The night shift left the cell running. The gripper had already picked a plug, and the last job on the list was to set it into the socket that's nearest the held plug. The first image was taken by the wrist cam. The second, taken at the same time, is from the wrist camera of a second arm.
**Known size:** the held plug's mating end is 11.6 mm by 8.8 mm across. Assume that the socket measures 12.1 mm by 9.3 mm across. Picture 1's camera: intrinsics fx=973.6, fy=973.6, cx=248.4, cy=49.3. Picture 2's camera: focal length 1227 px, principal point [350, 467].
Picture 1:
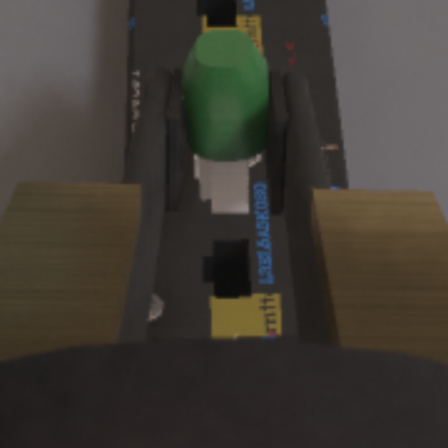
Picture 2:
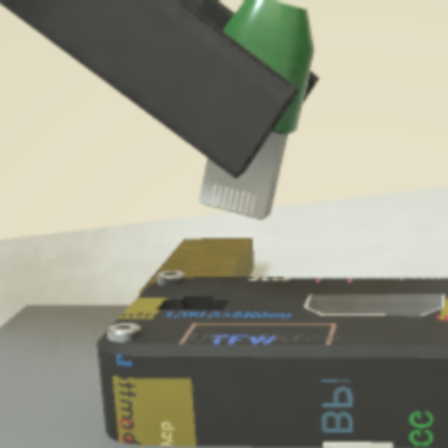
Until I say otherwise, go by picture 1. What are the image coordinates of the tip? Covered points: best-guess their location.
[231, 190]
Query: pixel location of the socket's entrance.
[231, 268]
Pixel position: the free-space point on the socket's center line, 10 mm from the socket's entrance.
[233, 247]
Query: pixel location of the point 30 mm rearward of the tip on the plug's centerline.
[224, 69]
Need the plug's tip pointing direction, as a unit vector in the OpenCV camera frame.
[0.02, 0.76, 0.64]
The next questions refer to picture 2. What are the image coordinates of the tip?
[234, 209]
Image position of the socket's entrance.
[193, 304]
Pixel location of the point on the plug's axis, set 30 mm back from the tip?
[271, 31]
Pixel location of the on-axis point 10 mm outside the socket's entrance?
[189, 249]
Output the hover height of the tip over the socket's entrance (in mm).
16.9 mm
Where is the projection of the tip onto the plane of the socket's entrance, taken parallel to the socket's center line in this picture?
[240, 304]
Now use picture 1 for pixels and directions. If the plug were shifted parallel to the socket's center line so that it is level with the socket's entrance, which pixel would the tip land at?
[229, 228]
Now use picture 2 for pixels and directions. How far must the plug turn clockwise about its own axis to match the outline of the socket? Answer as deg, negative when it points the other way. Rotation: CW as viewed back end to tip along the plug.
-3
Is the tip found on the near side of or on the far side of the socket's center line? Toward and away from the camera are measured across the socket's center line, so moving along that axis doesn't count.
near side
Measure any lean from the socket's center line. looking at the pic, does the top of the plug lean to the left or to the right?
right
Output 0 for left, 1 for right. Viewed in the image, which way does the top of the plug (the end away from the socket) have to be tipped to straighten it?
0
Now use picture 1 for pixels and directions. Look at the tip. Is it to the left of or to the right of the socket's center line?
left
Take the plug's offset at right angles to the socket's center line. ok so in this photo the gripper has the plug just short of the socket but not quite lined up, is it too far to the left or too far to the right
too far to the left
